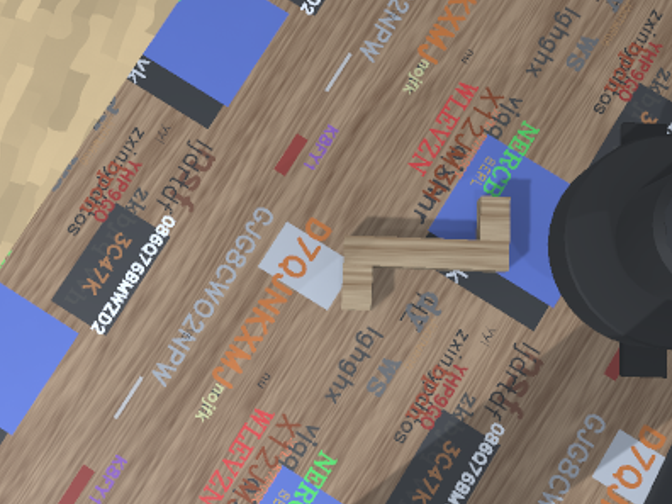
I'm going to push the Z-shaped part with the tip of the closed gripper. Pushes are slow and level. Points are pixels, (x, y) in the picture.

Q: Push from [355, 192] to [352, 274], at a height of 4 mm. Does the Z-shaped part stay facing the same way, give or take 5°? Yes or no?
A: No
